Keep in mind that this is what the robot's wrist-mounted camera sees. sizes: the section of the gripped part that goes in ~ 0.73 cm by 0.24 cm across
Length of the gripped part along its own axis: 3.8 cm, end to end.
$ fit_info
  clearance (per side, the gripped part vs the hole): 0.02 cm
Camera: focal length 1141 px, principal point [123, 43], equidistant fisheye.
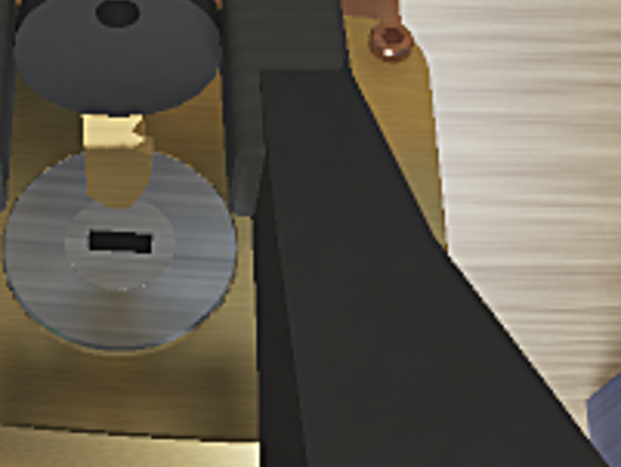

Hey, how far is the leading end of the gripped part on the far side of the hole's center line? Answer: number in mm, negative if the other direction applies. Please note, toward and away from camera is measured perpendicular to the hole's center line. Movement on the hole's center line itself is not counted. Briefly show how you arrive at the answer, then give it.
Tip at [119, 200], hole at [120, 241]
Gap along the axis ≈ 9.5 mm
Pushed straight in, it lands at [119, 242]
Its miss has a component of 1.0 px towards the camera
Scale that way ≈ 7.14 px/mm
Offset = 1.0 / 7.14 = 0.1 mm
Final answer: -0.1
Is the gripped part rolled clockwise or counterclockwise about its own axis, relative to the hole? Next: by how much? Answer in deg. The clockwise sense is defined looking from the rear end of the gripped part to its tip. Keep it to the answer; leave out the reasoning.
Counterclockwise, 5°
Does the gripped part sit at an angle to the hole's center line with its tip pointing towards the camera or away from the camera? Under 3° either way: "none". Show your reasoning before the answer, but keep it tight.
Tip at [119, 200]
30 mm back along its center line: [118, 26]
If it were straight, that would be at [118, 26]
The difference has a component of 0.0 px towards the camera
At about 8.13 px/mm, that's 0.0 / 8.13 = 0.0 mm
Its rear end leans asin(0.0 / 30) = 0° that way
Final answer: none
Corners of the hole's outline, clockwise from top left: [89, 229], [152, 234], [151, 254], [87, 249]
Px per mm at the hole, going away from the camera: 7.1
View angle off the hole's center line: 30°
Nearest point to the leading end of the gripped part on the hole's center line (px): [119, 199]
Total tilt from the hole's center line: 0°
